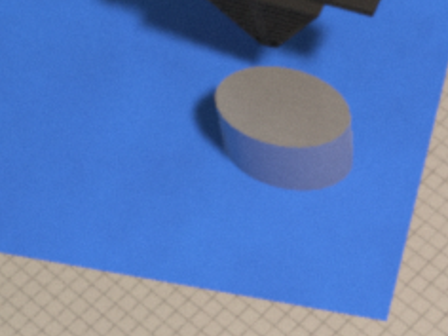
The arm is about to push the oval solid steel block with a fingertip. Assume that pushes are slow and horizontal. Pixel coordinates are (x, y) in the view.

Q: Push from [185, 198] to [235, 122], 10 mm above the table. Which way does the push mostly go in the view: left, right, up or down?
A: up

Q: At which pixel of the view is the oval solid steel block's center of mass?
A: [285, 128]

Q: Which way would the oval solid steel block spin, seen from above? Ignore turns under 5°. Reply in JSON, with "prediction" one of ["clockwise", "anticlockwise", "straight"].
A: {"prediction": "clockwise"}
